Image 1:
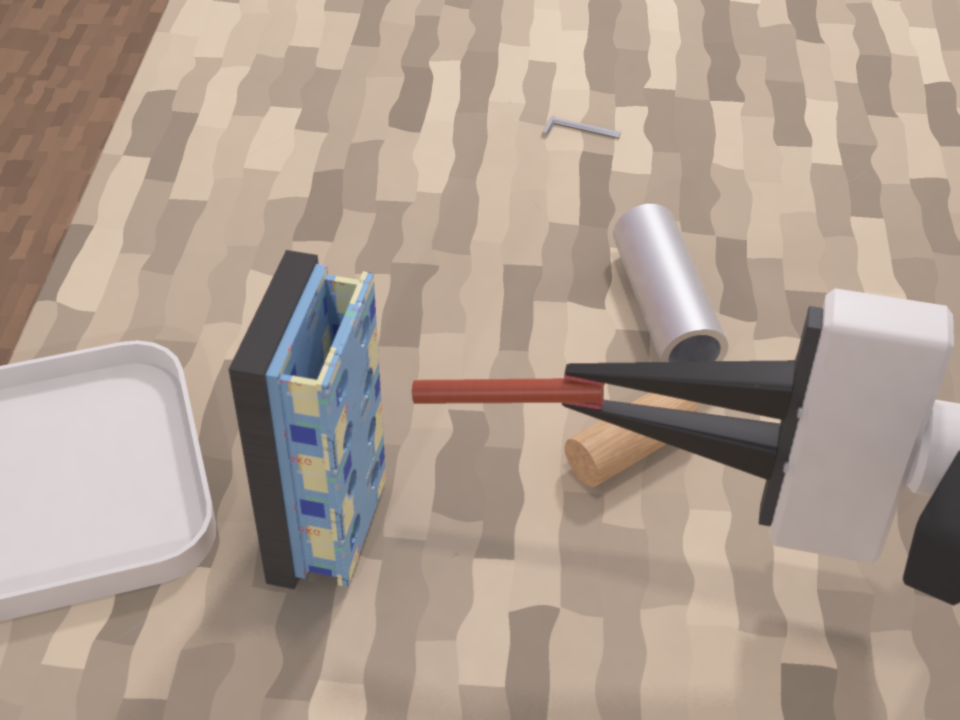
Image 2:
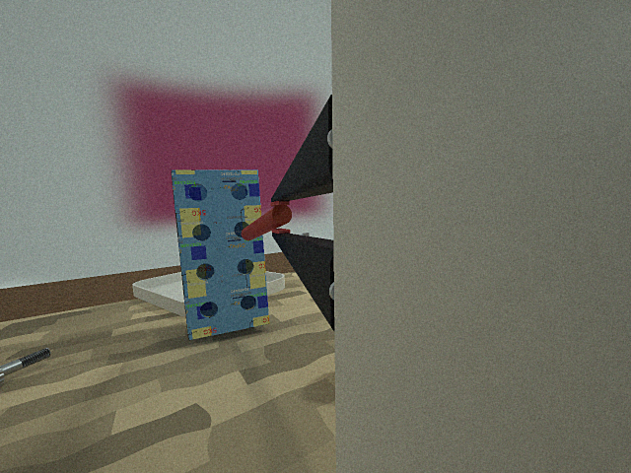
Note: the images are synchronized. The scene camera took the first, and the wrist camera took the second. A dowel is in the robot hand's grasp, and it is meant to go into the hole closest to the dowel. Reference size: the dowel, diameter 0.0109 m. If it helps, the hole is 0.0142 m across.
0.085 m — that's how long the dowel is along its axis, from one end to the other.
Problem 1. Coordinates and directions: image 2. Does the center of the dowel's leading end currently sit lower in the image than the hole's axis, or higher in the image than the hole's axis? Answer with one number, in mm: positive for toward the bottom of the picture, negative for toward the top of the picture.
2.7
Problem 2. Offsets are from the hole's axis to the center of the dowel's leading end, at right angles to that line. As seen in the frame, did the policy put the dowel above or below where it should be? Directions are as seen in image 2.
Below
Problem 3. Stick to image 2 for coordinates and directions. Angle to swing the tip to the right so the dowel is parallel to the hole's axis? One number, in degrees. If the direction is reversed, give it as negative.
4
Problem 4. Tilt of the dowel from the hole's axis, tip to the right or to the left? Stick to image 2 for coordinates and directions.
Left
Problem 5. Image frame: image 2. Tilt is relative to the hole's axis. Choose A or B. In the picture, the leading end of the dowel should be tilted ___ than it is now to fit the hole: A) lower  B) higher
B
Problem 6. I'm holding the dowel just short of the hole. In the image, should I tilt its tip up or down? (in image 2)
Up
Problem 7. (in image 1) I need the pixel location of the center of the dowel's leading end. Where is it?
(414, 391)
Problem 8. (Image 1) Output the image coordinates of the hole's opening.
(368, 382)
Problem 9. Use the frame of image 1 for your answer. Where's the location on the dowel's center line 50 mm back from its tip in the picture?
(523, 390)
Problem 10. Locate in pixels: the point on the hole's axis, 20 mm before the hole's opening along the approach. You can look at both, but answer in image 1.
(411, 390)
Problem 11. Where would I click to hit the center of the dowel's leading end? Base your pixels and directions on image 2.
(248, 234)
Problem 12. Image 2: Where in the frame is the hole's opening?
(242, 229)
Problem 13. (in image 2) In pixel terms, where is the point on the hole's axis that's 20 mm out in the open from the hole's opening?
(245, 230)
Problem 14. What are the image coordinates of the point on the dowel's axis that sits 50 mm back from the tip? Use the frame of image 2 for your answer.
(264, 224)
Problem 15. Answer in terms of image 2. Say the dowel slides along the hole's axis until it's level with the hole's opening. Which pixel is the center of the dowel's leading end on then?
(244, 232)
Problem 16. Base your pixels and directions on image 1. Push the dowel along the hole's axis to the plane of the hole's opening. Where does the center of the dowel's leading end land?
(369, 384)
